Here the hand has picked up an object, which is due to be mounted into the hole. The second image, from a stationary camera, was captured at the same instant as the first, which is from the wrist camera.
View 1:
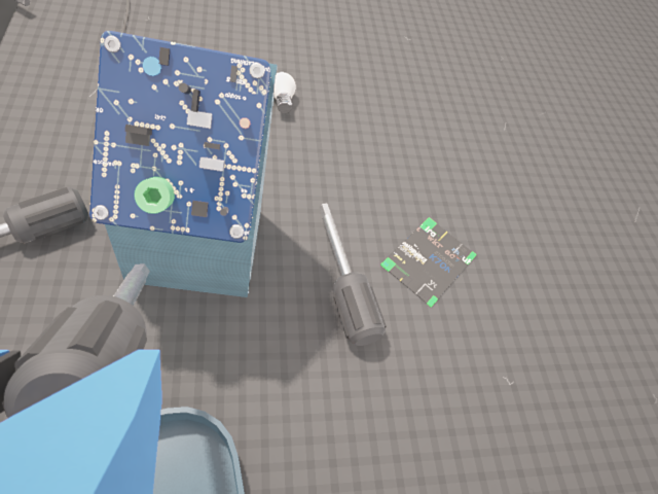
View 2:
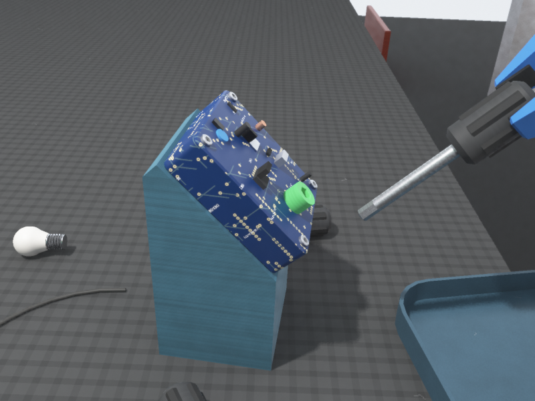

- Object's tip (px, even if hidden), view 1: [140, 271]
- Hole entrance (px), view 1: [152, 196]
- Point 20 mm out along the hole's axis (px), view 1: [139, 202]
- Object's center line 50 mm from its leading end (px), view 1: [113, 317]
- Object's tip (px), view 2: [361, 216]
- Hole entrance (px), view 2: [306, 193]
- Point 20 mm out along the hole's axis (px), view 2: [335, 172]
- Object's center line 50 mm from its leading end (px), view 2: [440, 160]
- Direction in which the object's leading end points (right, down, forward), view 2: [-0.75, 0.57, 0.35]
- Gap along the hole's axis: 13.8 mm
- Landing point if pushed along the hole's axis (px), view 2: [340, 228]
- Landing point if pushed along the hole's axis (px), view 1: [149, 262]

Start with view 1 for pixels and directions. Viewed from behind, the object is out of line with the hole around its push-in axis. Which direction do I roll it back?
Clockwise

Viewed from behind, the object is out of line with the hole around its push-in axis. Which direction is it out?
Counterclockwise

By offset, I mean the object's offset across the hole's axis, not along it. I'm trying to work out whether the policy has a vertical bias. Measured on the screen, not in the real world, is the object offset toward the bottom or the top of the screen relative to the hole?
Bottom

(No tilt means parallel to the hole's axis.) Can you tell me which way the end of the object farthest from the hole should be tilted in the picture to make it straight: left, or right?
Left

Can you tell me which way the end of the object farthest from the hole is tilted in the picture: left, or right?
Right

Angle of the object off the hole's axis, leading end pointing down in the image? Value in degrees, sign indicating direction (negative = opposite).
-1
